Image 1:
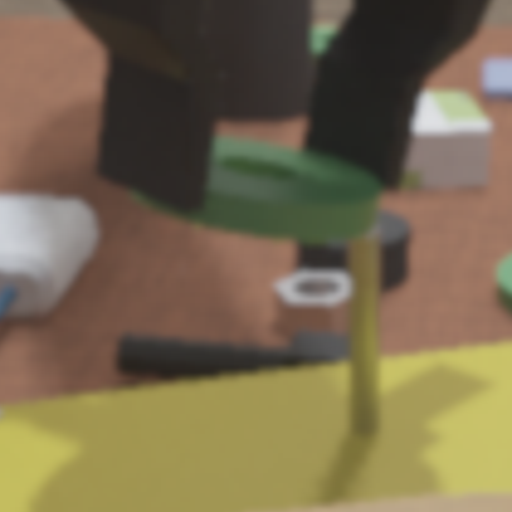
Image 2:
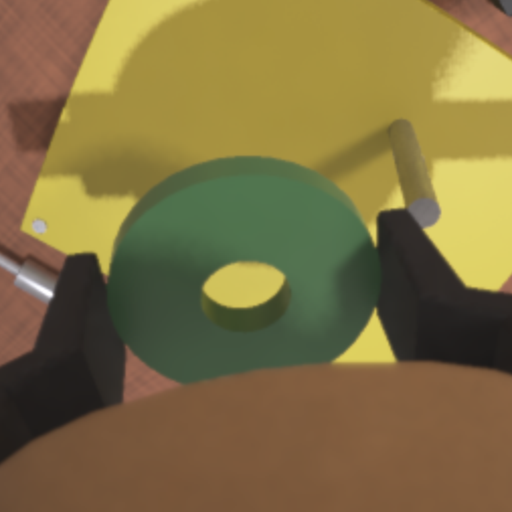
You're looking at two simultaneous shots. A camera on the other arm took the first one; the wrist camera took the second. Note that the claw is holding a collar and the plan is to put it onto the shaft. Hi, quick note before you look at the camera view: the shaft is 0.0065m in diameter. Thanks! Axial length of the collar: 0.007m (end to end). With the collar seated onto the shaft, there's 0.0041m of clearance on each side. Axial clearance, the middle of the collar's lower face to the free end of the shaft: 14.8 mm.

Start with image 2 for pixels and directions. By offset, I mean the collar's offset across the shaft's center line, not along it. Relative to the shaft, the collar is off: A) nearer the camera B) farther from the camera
B

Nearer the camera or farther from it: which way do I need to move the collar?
Nearer the camera.

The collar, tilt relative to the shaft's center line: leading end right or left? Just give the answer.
left

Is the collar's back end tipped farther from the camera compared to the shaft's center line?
yes
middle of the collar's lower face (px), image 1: (251, 203)
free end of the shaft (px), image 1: (364, 229)
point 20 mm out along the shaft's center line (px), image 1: (364, 131)
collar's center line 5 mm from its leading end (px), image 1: (256, 176)
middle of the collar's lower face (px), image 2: (242, 274)
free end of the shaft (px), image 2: (423, 213)
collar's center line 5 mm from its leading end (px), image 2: (245, 292)
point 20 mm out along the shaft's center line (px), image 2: (440, 274)
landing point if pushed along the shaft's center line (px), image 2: (252, 230)
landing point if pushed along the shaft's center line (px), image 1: (252, 281)
